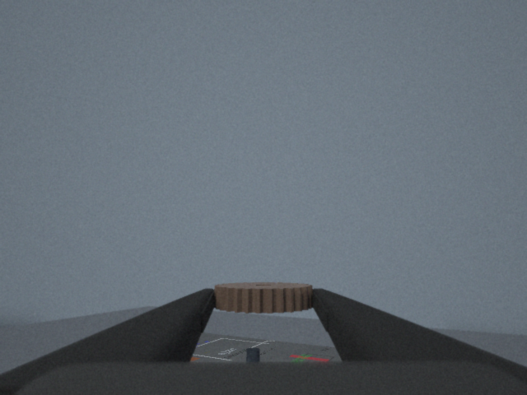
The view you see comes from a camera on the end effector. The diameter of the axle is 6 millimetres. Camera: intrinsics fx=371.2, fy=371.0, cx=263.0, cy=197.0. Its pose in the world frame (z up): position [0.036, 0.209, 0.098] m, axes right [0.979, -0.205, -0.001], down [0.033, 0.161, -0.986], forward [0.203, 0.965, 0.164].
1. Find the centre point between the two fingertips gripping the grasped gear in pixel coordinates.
(263,295)
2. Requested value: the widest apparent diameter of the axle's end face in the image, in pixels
13 px
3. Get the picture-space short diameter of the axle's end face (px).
3 px
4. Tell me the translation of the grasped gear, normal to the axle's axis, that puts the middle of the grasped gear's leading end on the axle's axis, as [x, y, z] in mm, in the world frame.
[-4.0, 3.2, 0.0]
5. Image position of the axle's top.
(253,349)
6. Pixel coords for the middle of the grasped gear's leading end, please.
(263,306)
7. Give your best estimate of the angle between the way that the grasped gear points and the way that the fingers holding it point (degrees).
98 degrees
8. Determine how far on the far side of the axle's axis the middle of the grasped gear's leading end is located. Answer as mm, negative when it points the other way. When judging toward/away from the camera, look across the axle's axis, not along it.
-2.4
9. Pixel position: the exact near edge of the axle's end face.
(253,350)
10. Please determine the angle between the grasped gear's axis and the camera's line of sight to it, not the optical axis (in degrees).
83 degrees
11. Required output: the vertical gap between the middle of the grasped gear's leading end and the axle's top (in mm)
18.6 mm
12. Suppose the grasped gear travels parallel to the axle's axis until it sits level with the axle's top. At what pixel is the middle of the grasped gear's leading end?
(263,350)
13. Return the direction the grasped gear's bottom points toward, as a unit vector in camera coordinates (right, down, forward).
[0.00, 0.99, -0.16]
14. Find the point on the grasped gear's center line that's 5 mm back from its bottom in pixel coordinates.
(263,295)
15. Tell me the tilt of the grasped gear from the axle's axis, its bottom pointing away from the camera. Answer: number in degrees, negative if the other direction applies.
0
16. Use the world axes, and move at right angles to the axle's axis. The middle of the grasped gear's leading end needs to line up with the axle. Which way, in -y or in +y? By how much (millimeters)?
+y, 3.2 mm
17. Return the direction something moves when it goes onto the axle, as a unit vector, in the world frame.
[0.00, 0.00, -1.00]
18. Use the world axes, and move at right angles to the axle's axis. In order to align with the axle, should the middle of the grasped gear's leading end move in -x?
yes
